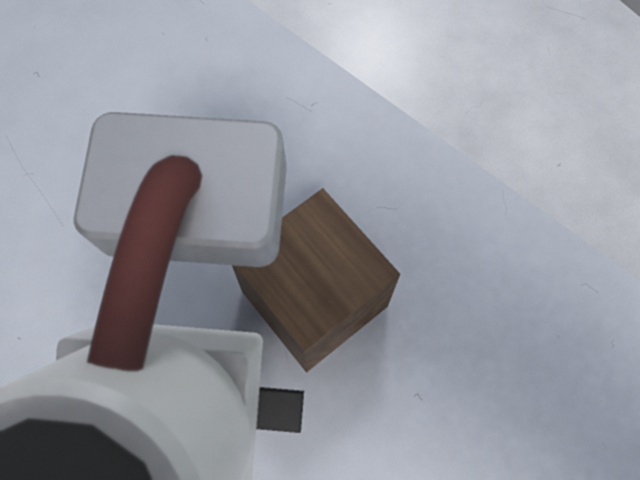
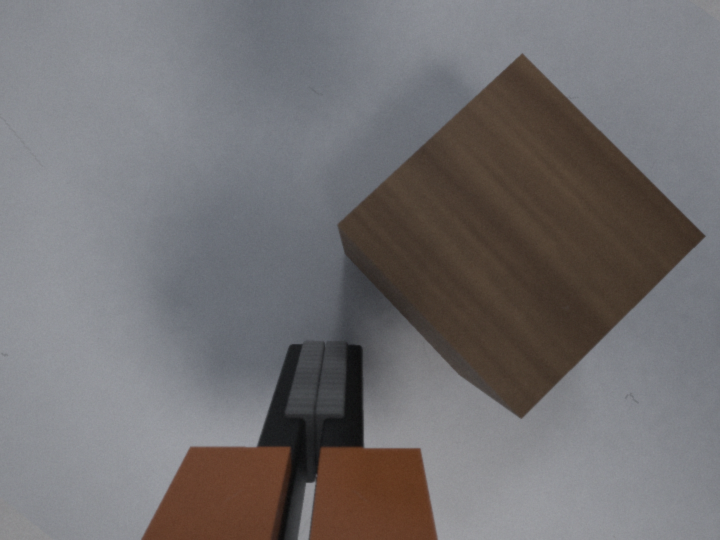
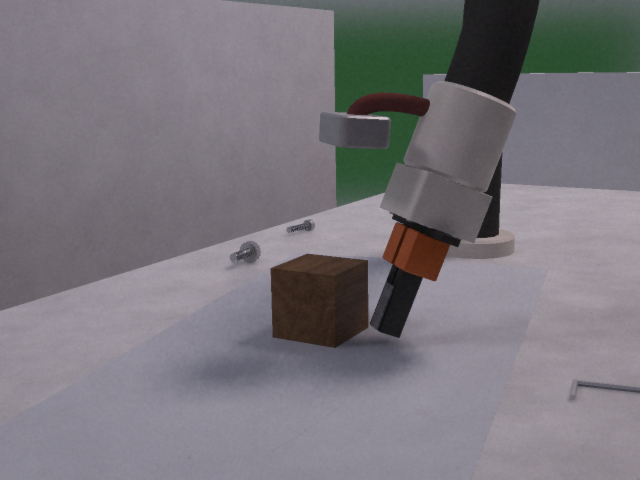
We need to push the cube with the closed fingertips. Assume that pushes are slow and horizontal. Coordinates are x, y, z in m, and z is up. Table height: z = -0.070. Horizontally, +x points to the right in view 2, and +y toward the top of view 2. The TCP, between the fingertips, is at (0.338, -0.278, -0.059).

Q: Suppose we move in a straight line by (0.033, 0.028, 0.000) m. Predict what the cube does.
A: It slides along with almost no turn.

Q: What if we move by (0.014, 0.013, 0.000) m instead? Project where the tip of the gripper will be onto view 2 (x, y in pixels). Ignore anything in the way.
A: (368, 330)

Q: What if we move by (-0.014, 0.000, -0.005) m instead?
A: (285, 367)

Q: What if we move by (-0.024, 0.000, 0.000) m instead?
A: (252, 370)

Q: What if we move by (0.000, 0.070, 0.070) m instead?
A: (299, 27)

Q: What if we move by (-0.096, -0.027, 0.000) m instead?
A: (23, 458)
